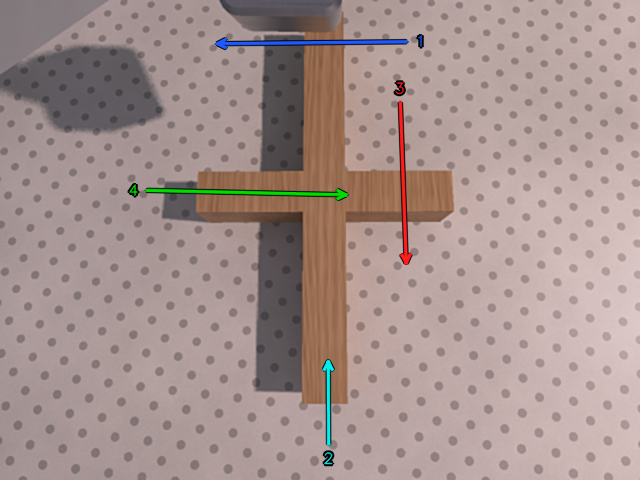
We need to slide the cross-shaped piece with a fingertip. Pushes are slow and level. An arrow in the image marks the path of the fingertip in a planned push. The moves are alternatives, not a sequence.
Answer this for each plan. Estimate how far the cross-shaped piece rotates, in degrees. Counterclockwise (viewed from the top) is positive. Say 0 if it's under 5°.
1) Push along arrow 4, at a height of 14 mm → 0
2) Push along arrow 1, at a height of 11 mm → 36
